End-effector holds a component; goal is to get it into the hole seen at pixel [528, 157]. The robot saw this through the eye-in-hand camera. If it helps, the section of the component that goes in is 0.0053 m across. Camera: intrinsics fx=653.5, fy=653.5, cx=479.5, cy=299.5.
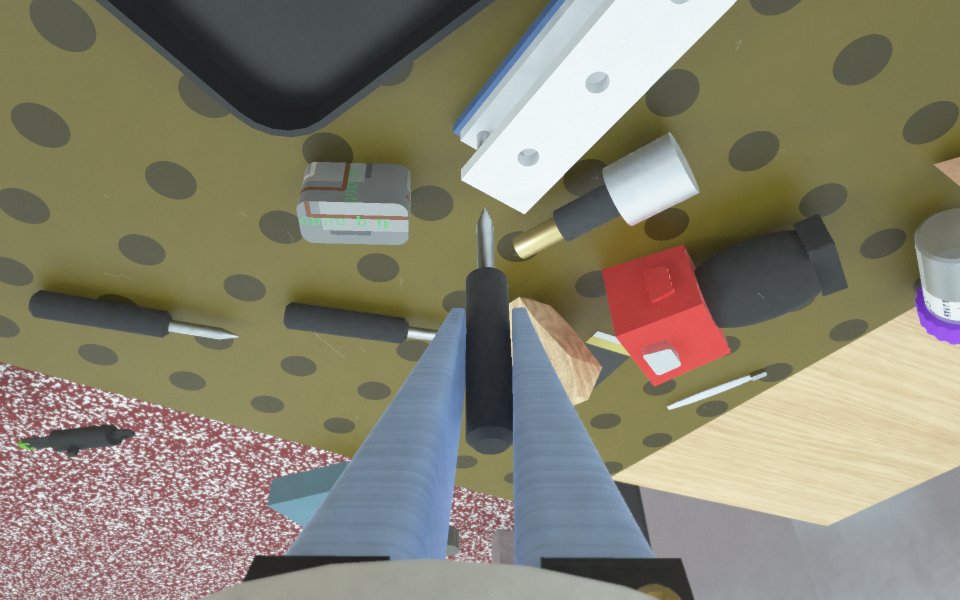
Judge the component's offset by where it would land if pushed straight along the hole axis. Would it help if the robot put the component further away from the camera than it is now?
No

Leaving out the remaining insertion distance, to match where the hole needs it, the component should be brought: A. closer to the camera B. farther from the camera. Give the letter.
A

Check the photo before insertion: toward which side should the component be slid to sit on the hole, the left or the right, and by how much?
The right, 14.8 mm

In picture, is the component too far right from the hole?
No

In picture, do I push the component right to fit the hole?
Yes
